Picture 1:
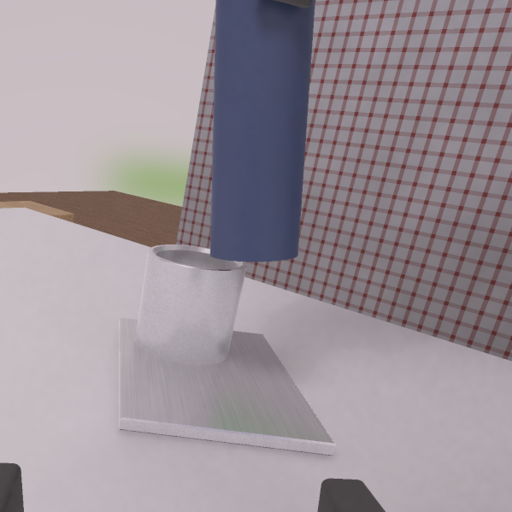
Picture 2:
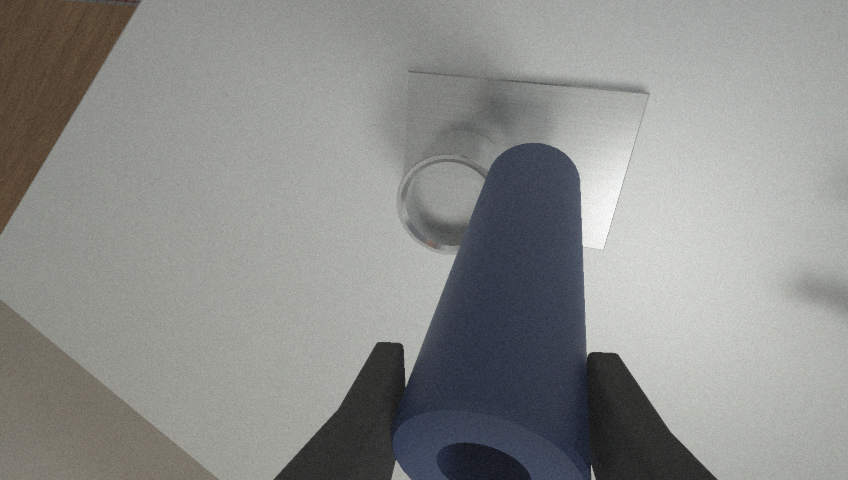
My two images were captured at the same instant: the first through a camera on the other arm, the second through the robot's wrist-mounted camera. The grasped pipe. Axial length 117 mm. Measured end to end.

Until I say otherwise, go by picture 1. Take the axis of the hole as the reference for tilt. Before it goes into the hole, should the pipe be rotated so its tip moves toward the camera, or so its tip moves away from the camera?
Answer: It should be rotated so its tip moves away from the camera.
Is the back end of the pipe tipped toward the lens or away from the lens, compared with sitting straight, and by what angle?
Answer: Away from the lens, 3°
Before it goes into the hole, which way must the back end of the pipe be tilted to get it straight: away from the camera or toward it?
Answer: The back end must be tilted 3° toward the camera.
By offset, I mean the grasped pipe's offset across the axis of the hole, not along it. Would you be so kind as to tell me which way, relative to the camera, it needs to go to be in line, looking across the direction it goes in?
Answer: Away from the camera
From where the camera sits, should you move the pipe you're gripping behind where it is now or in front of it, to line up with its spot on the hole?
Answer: Behind
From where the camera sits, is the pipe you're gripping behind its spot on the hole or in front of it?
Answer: In front
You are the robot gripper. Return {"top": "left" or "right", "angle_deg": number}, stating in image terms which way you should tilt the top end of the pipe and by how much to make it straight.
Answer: {"top": "right", "angle_deg": 9}
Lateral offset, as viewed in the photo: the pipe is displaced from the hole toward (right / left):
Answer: Right
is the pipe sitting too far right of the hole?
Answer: yes
